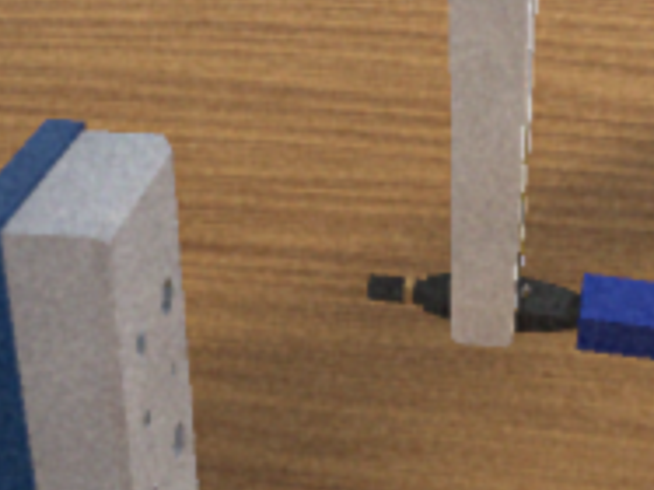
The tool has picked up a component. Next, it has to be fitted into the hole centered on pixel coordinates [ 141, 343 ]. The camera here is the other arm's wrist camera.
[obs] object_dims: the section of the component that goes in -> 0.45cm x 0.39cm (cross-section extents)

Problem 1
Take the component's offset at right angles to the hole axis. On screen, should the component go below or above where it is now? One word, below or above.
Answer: below
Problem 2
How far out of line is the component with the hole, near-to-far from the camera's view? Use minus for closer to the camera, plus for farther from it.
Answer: +35.3 mm
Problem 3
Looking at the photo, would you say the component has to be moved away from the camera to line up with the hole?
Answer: No
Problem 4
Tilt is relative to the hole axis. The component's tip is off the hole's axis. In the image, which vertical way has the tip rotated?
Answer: Up
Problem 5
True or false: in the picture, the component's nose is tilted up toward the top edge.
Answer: True
